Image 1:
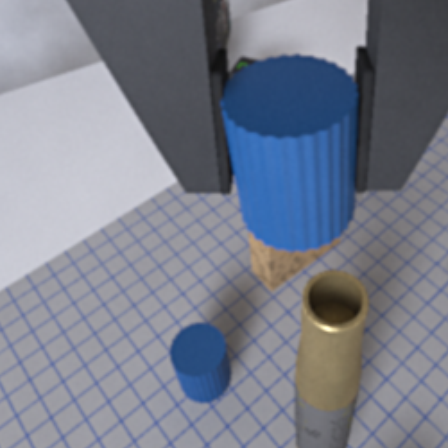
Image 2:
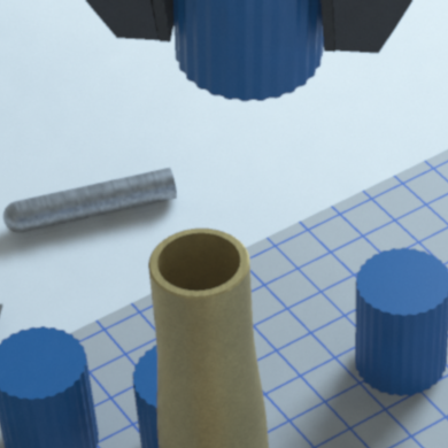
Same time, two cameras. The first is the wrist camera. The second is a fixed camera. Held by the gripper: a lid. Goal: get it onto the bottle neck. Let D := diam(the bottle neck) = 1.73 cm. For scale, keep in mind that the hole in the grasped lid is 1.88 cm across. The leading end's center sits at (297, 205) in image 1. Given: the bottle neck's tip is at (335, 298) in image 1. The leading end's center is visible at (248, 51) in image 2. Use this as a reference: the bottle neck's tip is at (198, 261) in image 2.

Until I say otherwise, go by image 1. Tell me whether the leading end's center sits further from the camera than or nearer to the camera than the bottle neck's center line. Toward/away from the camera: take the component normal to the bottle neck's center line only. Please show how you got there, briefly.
Image 1: leading end at (297, 205), bottle neck at (335, 298)
Image 2: leading end at (248, 51), bottle neck at (198, 261)
Let g be the gap along the axis, d the offset away from image 1's camera, and s the offset to the right in image 1
s ≈ -9.4 mm
In image 1 it looks 16.8 mm out along the axis: 0.49 g + 0.87 d + 0.06 s = 16.8
In image 2 it looks 31.2 mm out along the axis: 0.72 g - 0.66 d + 0.21 s = 31.2
Solving: g = 42.5 mm, d = -4.0 mm
Answer: nearer
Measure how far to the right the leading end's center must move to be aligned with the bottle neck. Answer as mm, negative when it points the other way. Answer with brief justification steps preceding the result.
Leading end at (297, 205), bottle neck at (335, 298)
Gap along the axis ≈ 42.5 mm
Pushed straight on, it lands at (297, 309)
Its miss has a component of 37.1 px to the left
Scale that way ≈ 3.93 px/mm
Offset = 37.1 / 3.93 = 9.4 mm
Answer: 9.4
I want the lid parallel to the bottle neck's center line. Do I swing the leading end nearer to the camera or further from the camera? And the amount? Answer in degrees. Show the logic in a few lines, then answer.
Leading end at (297, 205)
20 mm back along its center line: (291, 129)
If it were straight, that would be at (298, 133)
The difference has a component of 3.7 px further from the camera
At about 4.03 px/mm, that's 3.7 / 4.03 = 0.9 mm
Its tail end leans asin(0.9 / 20) = 3° that way, so its leading end points nearer to the camera
Answer: 3° further
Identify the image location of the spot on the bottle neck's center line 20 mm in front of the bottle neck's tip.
(339, 255)
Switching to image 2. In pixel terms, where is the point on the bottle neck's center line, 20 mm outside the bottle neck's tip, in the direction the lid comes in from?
(191, 172)
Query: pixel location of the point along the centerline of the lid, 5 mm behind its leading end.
(249, 25)
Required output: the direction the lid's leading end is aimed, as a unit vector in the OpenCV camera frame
[-0.01, 0.61, 0.79]
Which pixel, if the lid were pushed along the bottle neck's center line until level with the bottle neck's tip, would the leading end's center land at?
(258, 253)
